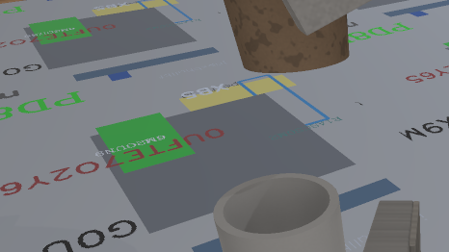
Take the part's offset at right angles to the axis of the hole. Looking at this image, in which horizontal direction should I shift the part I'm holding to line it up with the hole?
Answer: To the left.

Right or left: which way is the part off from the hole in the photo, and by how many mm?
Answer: Right, 13 mm

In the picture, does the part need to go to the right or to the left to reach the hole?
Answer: It needs to go to the left.

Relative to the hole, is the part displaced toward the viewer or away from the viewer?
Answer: Away from the viewer

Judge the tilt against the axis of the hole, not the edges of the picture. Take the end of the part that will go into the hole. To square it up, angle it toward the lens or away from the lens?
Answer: Away from the lens

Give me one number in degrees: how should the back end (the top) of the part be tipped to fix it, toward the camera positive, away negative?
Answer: +7°
